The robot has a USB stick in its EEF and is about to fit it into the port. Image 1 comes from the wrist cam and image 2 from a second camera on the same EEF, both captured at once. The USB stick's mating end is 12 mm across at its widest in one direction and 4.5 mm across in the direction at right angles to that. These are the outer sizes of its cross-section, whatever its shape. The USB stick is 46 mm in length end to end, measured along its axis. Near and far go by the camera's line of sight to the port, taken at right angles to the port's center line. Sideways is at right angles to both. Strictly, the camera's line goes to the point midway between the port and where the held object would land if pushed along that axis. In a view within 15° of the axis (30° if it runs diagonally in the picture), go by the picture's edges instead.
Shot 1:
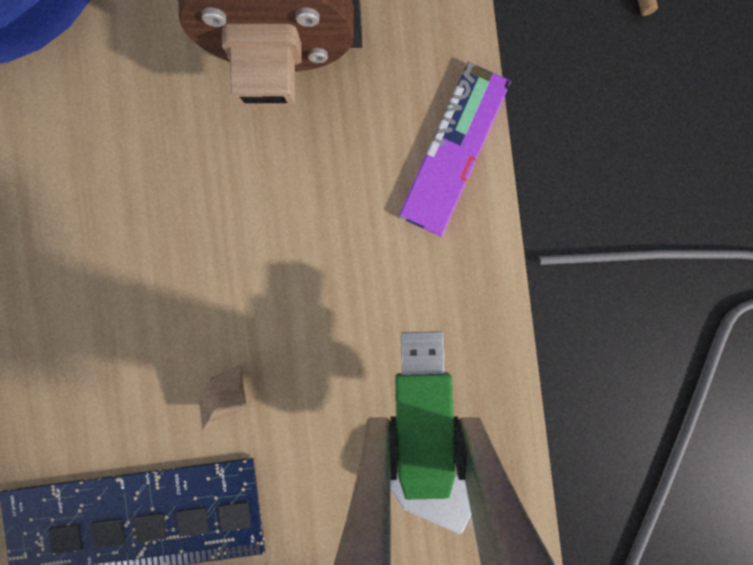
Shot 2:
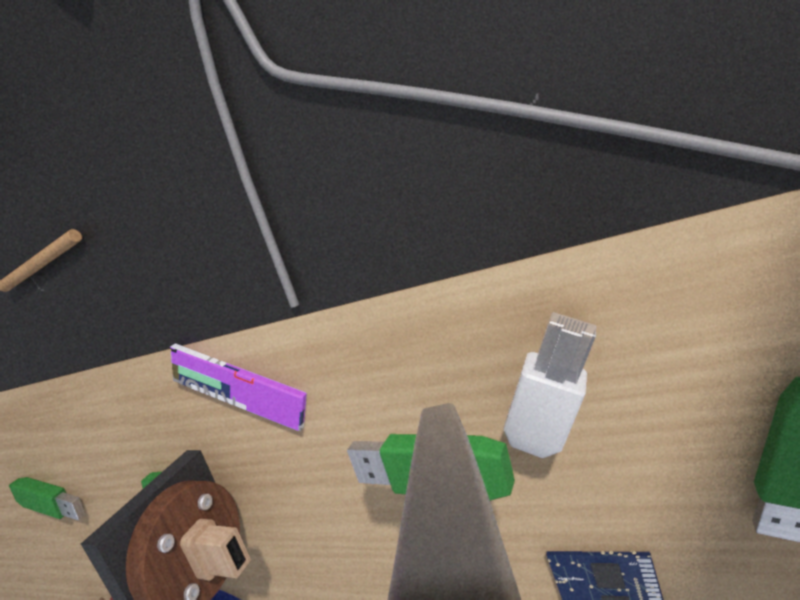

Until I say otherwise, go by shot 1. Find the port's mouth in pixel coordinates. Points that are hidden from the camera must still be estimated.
(263, 99)
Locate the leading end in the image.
(421, 331)
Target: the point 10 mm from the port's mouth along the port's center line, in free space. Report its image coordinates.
(264, 135)
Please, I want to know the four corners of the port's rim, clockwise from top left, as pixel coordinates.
(238, 96), (284, 96), (287, 103), (243, 103)
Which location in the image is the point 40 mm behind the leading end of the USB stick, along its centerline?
(425, 473)
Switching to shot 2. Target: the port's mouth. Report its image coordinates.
(236, 552)
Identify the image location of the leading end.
(355, 461)
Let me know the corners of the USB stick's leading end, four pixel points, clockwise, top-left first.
(353, 440), (365, 472), (358, 483), (345, 450)
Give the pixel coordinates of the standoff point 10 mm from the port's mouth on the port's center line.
(257, 555)
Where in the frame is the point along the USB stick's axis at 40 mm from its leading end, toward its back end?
(485, 468)
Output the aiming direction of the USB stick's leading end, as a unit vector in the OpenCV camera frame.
[-0.89, 0.10, 0.45]
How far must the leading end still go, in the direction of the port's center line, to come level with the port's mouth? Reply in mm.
66.6 mm
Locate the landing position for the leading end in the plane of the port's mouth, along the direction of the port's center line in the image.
(189, 457)
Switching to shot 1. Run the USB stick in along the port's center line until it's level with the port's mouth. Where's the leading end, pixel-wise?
(419, 98)
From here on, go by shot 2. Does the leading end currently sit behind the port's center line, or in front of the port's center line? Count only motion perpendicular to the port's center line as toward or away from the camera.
in front
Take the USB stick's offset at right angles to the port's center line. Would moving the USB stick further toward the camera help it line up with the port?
No
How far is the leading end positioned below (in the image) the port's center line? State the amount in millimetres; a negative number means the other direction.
-30.4
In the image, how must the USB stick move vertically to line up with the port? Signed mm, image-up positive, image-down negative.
-30.4 mm
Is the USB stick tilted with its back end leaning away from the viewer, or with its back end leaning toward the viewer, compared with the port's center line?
toward
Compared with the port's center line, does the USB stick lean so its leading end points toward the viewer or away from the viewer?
away
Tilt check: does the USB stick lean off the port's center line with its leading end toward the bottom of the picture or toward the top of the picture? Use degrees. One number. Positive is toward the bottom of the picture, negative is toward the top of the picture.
-1
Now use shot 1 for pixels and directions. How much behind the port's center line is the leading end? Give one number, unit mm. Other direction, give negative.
-4.2
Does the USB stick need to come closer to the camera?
No.
